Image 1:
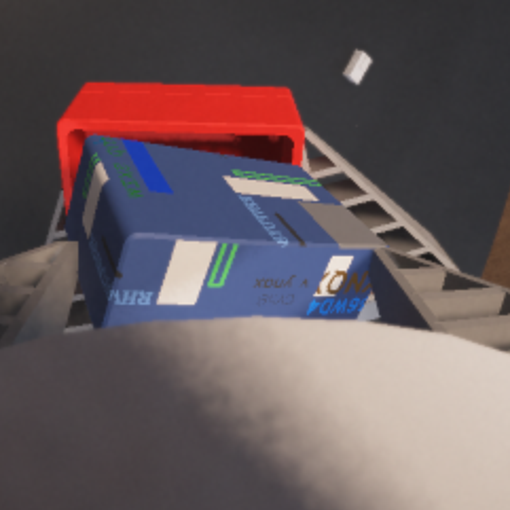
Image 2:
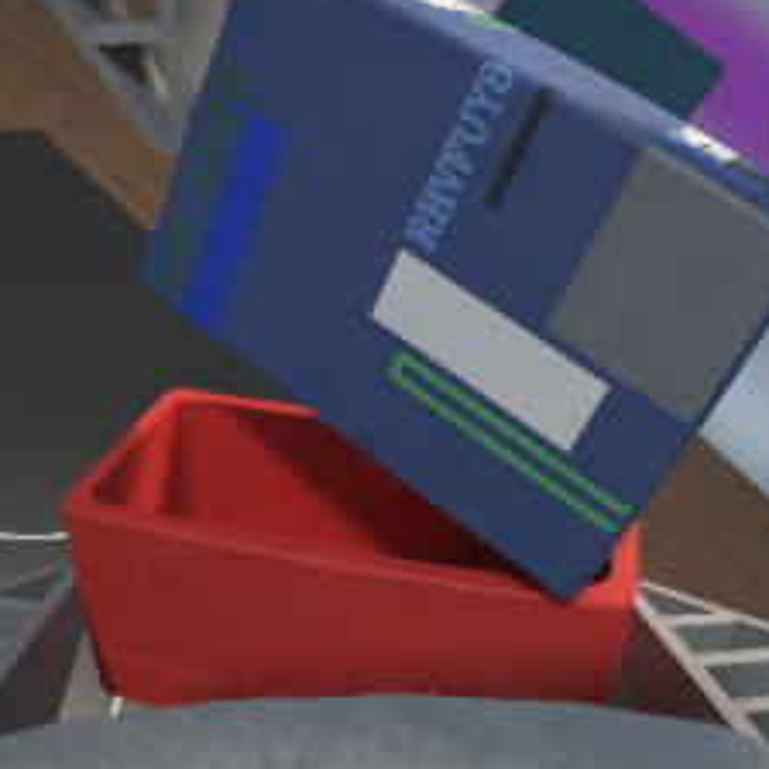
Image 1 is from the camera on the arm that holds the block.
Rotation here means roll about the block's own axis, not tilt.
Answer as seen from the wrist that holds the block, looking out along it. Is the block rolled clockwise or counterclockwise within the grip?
Clockwise
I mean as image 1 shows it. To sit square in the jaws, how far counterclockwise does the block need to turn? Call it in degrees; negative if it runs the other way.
17.6
